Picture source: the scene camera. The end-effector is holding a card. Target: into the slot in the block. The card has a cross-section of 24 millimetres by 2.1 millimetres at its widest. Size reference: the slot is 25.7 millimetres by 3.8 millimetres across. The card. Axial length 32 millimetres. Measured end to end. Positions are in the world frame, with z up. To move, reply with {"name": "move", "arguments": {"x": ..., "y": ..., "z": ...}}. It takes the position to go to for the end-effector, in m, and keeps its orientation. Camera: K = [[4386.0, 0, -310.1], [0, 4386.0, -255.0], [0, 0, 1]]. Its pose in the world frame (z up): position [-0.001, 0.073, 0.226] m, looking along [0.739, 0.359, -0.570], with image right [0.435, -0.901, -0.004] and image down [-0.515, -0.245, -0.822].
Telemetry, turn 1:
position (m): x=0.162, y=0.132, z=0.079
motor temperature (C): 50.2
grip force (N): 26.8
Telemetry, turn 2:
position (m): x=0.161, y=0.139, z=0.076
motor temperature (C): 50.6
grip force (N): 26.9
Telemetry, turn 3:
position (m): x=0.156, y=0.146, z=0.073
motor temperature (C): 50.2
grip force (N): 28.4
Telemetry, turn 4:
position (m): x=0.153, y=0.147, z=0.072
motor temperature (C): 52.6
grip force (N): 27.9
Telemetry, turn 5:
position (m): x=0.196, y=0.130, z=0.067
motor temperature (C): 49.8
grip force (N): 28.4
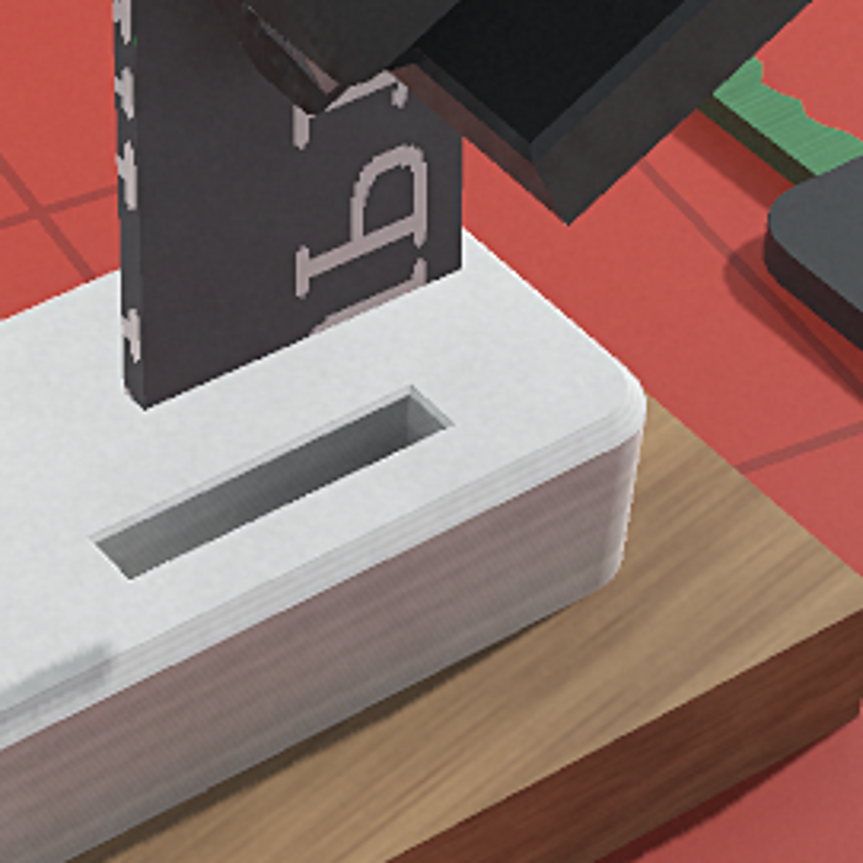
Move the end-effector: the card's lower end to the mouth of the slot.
{"name": "move", "arguments": {"x": 0.201, "y": 0.132, "z": 0.049}}
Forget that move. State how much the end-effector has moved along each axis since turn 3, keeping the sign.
x=0.040, y=-0.016, z=-0.006
